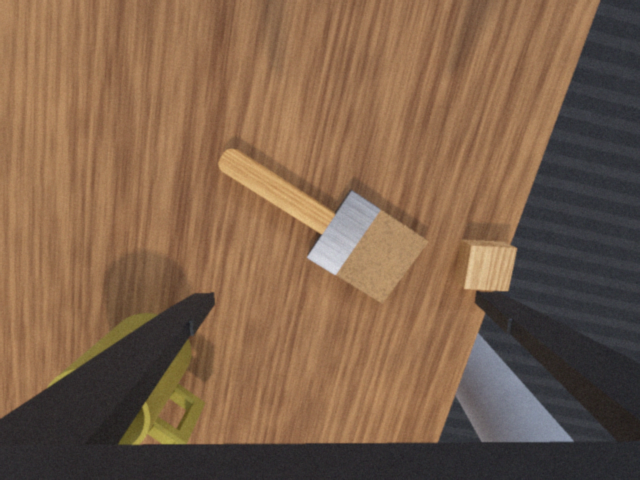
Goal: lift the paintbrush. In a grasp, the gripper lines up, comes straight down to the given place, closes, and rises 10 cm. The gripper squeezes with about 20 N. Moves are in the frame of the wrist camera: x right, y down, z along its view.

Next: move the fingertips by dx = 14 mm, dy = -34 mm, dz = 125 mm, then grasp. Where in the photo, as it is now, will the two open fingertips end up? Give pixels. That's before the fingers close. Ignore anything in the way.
(282, 226) and (419, 225)

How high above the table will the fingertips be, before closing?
8 mm

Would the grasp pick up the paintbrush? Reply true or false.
true

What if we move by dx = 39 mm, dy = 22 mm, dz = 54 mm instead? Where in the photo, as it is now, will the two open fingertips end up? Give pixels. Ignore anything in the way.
(314, 320) and (501, 319)

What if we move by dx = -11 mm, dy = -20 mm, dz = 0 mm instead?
(188, 247) and (448, 245)

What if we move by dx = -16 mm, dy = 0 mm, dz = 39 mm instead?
(206, 285) and (409, 283)

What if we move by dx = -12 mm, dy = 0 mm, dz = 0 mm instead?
(184, 298) and (444, 296)
